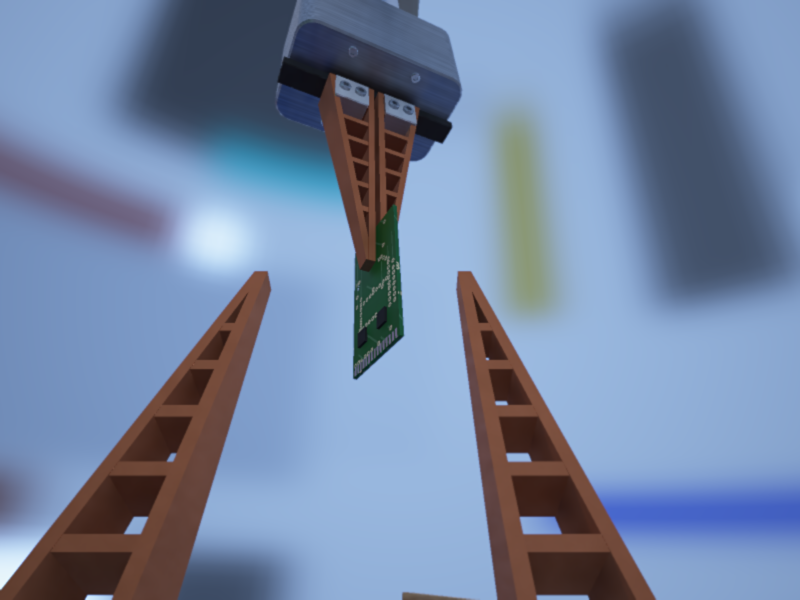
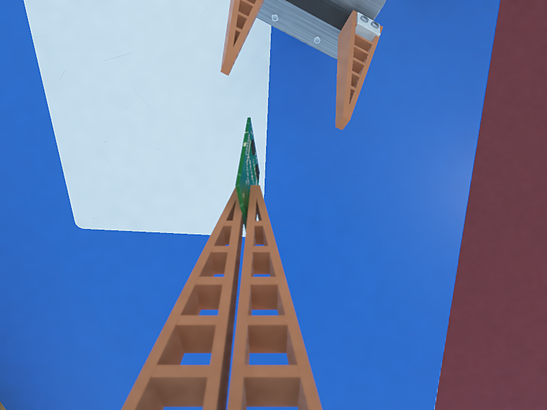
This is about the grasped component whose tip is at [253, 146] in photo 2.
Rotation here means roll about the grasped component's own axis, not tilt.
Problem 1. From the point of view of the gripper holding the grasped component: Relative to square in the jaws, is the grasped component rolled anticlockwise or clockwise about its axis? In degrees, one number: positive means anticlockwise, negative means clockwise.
6.8
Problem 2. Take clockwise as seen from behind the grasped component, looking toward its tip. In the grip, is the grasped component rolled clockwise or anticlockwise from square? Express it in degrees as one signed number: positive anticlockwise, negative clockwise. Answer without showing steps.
6.8
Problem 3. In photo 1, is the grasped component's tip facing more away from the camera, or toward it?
Toward
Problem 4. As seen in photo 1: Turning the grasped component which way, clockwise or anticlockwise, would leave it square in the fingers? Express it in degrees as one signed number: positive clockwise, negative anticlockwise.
-6.8
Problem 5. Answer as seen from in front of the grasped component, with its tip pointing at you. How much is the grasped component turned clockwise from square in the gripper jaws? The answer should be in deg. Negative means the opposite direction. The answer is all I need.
6.8
